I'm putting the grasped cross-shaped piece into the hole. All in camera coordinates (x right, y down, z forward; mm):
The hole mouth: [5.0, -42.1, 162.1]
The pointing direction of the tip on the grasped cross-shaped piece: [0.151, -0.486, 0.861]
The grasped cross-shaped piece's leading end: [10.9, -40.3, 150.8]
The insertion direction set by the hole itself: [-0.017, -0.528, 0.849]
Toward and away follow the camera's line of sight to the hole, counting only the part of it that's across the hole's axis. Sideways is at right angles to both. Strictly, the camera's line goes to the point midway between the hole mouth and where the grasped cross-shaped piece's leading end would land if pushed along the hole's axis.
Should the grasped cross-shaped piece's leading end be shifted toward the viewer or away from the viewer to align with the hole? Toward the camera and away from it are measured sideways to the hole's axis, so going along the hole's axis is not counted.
Away
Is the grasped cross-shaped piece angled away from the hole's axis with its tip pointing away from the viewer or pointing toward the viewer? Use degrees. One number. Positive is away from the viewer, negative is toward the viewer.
4
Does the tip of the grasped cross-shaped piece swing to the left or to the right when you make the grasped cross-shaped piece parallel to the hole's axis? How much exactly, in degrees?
9 degrees left
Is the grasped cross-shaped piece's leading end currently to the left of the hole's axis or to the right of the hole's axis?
Right
